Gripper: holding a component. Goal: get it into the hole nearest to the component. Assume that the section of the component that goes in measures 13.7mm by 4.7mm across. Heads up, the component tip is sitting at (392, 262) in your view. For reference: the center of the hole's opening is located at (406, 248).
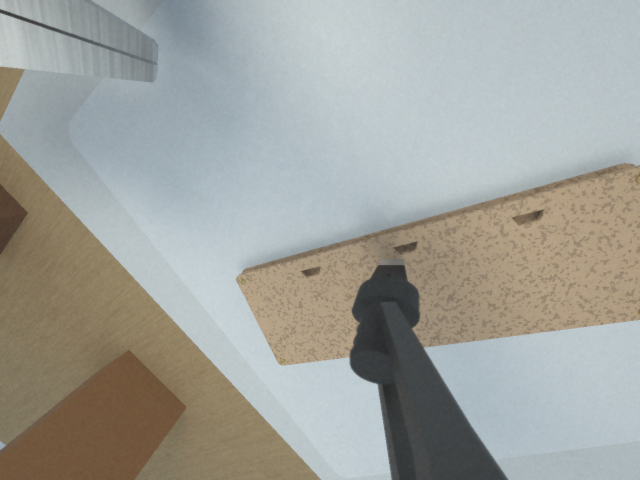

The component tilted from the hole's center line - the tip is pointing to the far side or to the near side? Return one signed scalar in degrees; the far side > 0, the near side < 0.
0
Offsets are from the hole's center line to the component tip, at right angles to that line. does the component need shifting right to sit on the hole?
yes
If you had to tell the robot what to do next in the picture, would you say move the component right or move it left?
I'd say move it right.
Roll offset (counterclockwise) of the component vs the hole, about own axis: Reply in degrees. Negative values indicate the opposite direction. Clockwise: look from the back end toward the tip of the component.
-11
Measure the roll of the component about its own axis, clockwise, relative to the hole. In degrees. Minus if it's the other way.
+11
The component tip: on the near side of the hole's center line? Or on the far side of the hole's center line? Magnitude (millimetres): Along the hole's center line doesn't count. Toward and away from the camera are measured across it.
Far side, 6.1 mm
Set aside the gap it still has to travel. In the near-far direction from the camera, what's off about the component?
It's too far from the camera.
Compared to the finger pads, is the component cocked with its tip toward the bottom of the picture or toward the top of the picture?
Up
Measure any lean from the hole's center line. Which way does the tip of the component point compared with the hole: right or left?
Right
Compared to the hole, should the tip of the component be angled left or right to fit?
Left.
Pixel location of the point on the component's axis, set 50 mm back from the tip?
(383, 317)
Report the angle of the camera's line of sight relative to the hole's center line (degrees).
23°
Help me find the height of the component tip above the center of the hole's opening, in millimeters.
2.6 mm
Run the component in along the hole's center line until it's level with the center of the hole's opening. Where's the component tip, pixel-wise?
(392, 260)
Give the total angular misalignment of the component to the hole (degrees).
8°
